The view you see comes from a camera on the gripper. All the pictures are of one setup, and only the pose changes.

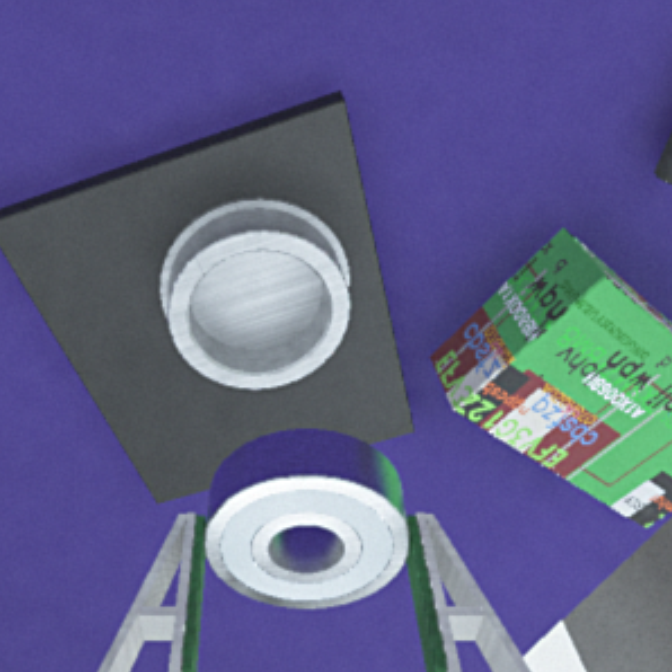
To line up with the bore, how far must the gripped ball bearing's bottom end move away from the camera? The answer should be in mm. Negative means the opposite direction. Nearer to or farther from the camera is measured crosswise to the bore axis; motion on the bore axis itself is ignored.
1.6

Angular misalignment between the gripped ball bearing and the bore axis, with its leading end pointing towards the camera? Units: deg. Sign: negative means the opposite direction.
-1
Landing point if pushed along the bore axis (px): [270, 310]
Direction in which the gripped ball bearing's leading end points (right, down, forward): [0.03, -0.68, 0.73]

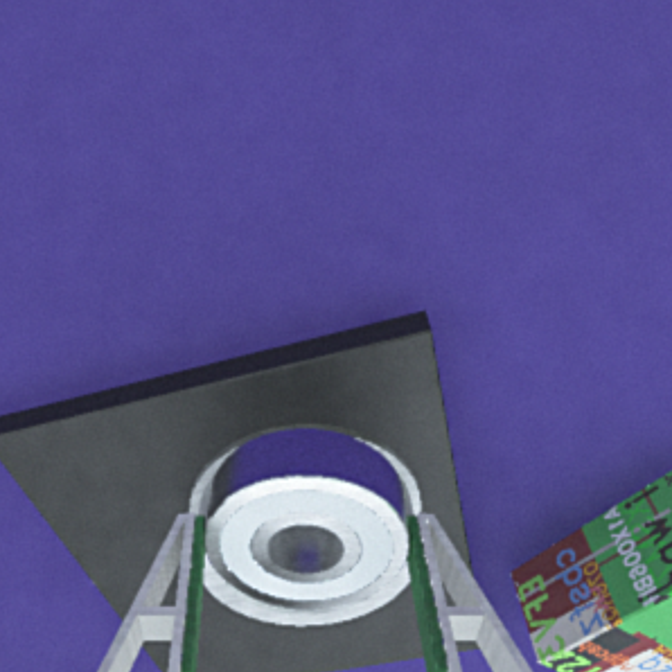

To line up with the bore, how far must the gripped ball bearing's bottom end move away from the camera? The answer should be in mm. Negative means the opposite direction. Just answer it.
21.4
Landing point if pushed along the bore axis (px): [306, 493]
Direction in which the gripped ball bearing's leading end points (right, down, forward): [0.06, -0.68, 0.73]

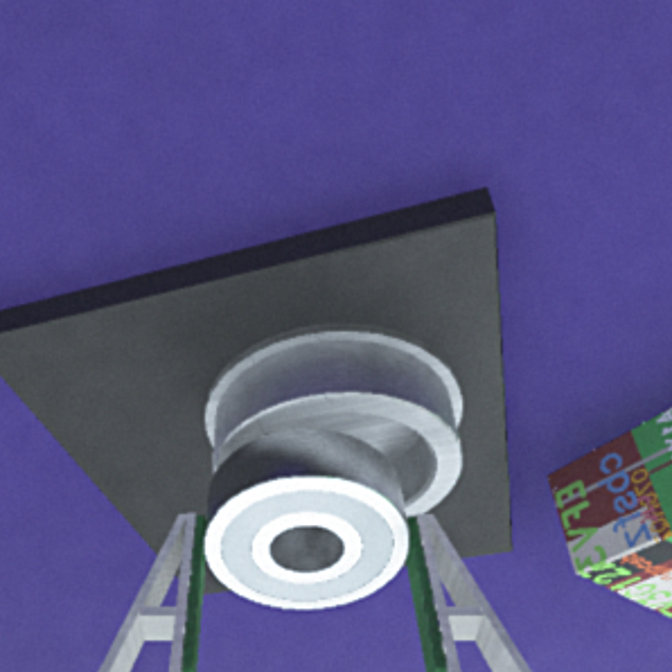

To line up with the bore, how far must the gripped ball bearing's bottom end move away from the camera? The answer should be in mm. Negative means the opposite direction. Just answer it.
-0.5

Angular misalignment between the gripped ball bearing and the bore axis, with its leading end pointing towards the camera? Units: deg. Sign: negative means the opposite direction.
-10
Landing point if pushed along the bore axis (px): [303, 479]
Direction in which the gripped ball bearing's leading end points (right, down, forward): [0.00, -0.68, 0.73]

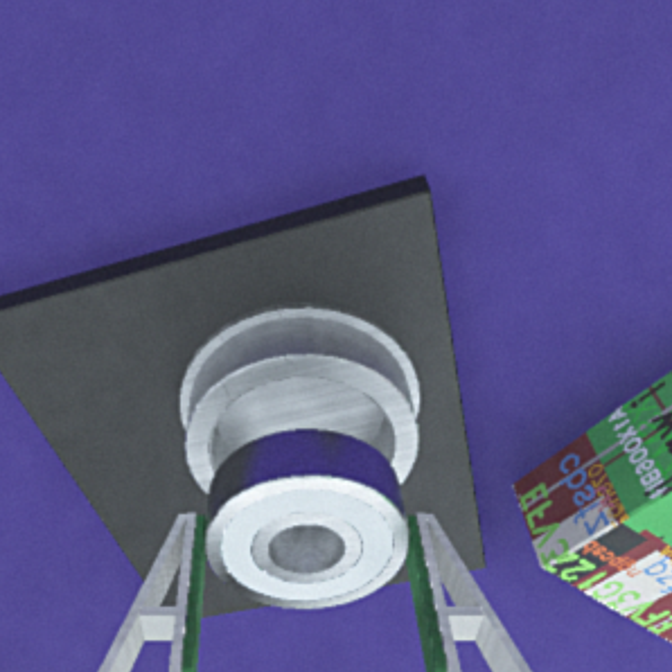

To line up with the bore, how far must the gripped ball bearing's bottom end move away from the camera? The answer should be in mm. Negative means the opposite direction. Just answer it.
0.0

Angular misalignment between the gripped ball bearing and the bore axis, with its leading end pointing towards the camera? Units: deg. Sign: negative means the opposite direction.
0
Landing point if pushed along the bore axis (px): [301, 451]
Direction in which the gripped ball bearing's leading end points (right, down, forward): [0.00, -0.68, 0.73]

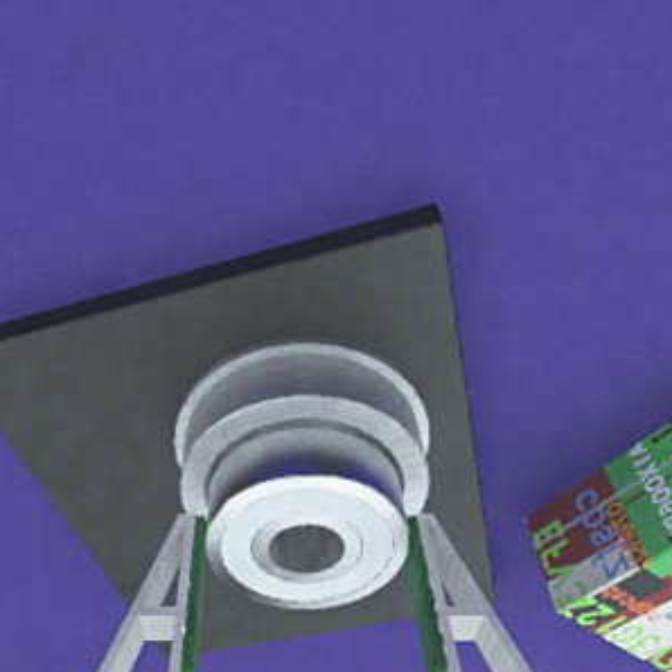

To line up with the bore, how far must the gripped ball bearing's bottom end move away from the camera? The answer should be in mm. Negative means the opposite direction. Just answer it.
-0.1

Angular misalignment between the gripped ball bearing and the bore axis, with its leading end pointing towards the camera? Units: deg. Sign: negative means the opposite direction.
0
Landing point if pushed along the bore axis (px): [303, 494]
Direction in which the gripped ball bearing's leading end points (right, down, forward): [0.00, -0.67, 0.74]

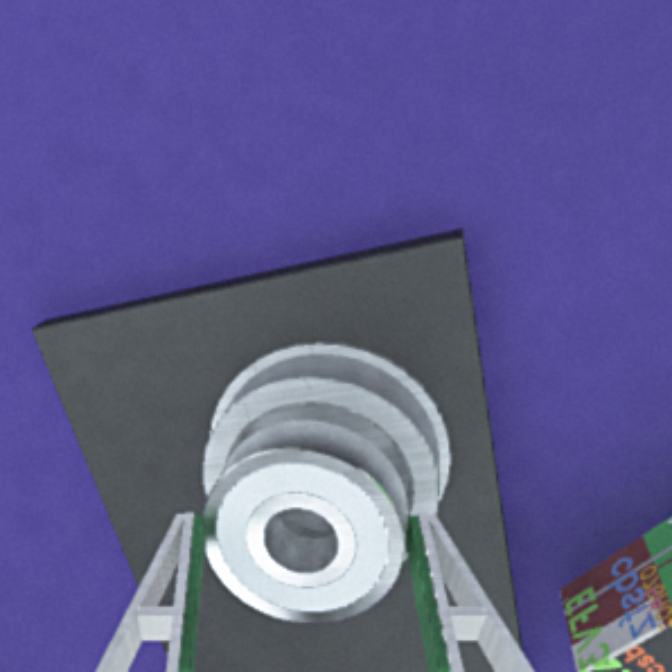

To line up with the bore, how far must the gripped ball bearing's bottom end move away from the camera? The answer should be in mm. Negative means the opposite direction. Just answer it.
0.0

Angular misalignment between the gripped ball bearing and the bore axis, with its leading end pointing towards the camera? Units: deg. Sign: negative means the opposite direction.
-3
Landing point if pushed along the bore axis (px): [316, 489]
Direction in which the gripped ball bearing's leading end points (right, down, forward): [0.21, -0.43, 0.88]

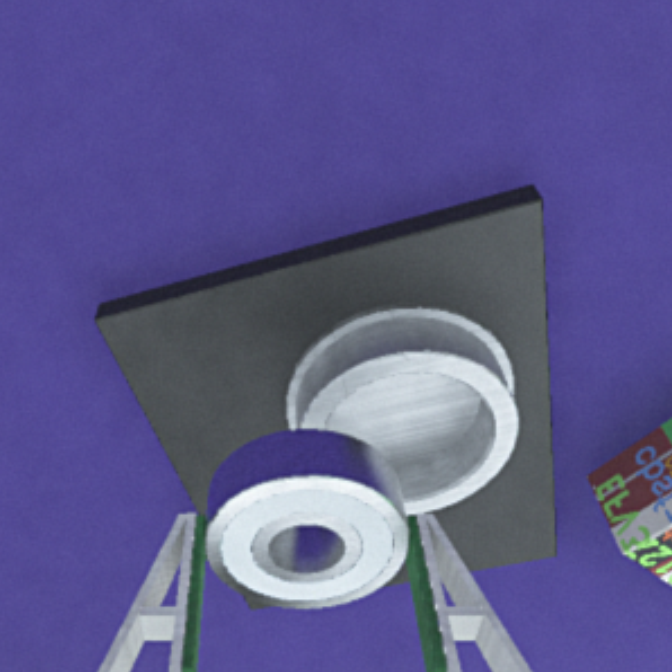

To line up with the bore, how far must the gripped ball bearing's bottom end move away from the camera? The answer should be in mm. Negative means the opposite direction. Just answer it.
9.5

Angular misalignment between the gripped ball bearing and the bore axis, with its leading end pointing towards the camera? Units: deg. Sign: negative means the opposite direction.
0
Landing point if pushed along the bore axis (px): [300, 424]
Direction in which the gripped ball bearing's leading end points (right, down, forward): [0.00, -0.68, 0.73]

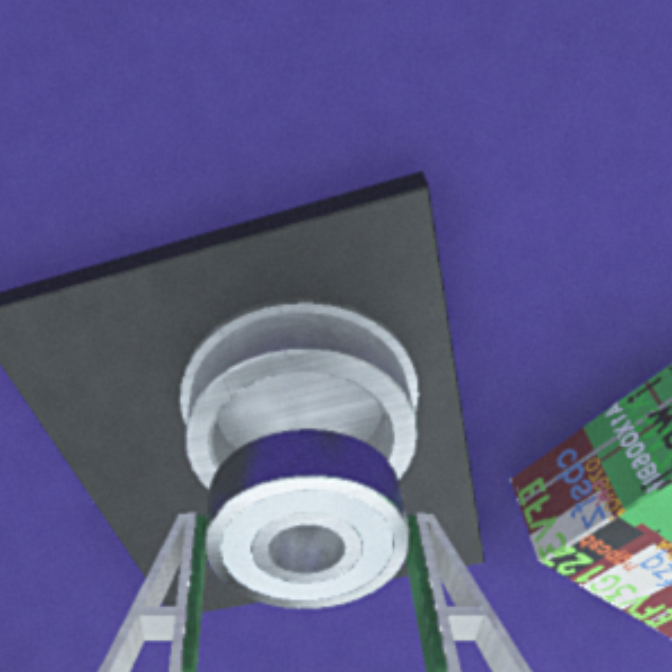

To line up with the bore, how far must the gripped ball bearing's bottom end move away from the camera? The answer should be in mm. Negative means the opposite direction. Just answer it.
0.1

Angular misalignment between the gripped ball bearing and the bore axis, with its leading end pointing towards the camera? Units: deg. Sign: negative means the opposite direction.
0
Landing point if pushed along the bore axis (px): [301, 445]
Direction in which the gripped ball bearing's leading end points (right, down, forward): [0.00, -0.68, 0.73]
